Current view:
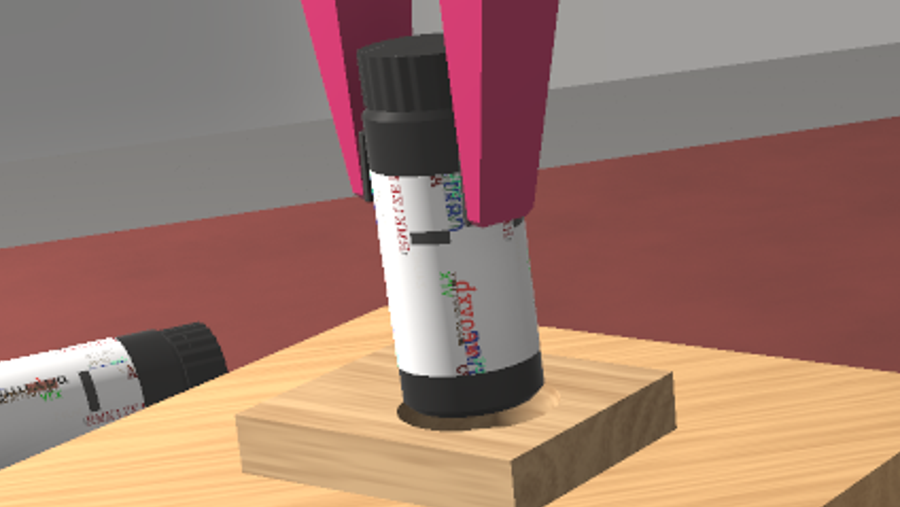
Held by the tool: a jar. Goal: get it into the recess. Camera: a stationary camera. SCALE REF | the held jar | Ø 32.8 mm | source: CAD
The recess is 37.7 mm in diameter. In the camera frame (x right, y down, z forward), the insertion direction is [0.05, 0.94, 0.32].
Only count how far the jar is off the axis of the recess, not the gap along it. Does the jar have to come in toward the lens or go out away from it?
in
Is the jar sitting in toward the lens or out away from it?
out
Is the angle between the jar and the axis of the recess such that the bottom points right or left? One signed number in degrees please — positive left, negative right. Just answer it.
-2
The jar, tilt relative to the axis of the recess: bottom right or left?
right
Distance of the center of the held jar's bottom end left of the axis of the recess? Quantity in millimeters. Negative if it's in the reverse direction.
0.8
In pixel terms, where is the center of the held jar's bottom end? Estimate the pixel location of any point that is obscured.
(474, 397)
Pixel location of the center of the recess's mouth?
(478, 403)
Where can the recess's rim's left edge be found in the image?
(396, 412)
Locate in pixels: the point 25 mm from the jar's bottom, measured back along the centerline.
(460, 294)
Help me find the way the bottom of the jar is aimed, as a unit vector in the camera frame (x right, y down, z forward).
[0.08, 0.95, 0.31]
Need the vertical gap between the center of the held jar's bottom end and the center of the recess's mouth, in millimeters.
0.7
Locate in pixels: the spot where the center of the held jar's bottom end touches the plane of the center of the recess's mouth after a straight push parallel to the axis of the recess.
(475, 400)
